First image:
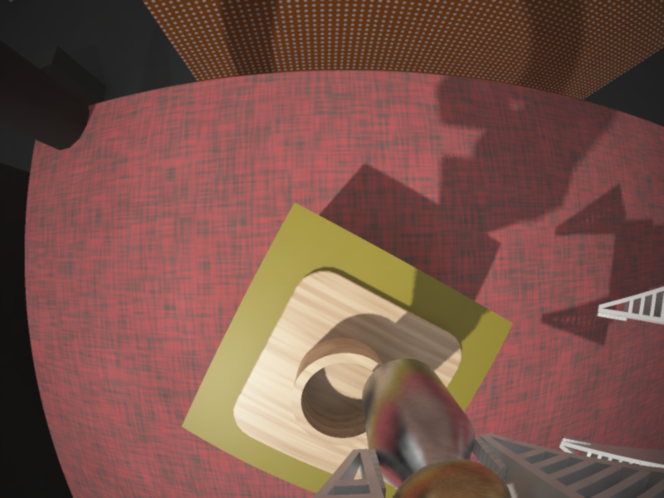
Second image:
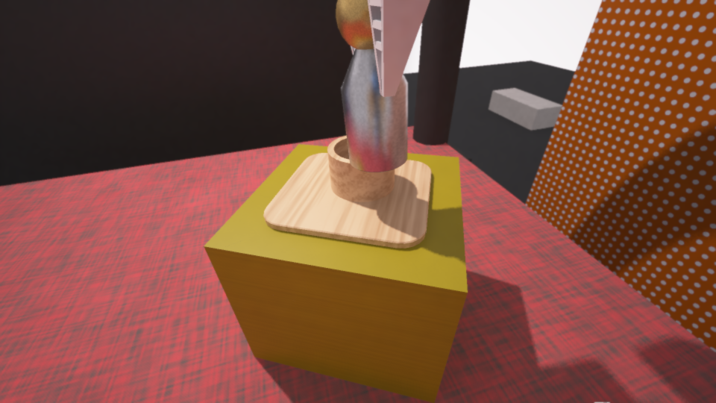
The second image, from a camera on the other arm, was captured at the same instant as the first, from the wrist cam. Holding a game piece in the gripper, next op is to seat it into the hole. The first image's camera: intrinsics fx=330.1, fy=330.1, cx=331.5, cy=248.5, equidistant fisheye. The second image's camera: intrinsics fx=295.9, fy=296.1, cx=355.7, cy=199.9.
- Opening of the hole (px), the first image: (344, 402)
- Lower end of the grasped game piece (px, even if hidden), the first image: (401, 394)
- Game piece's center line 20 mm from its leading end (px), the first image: (413, 424)
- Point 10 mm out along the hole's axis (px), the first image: (345, 415)
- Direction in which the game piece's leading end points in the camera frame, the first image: [0.03, -0.02, 1.00]
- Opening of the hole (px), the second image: (361, 147)
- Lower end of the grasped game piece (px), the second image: (378, 159)
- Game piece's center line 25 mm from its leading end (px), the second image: (375, 105)
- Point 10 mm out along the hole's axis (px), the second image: (361, 129)
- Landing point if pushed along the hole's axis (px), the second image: (378, 163)
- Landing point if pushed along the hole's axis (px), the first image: (400, 392)
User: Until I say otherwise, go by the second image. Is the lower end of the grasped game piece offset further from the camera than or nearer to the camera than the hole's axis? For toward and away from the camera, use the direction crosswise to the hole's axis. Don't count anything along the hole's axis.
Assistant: Nearer
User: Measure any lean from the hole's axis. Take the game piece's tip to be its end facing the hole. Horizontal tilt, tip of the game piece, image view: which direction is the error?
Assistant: Right
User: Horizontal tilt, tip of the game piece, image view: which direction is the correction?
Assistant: Left
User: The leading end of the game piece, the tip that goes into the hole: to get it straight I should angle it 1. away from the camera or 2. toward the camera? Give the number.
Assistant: 1
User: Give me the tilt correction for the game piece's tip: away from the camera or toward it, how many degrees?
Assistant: Away from the camera, 1.8°
